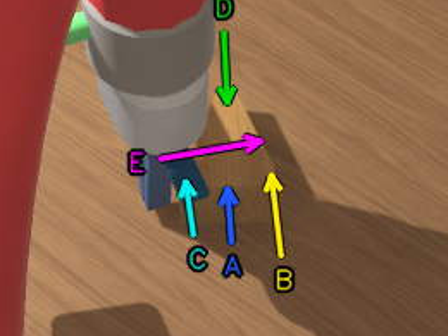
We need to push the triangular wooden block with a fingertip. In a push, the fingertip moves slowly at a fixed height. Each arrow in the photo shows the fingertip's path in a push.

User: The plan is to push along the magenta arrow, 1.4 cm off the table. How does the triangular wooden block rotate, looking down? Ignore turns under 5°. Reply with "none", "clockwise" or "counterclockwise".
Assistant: clockwise
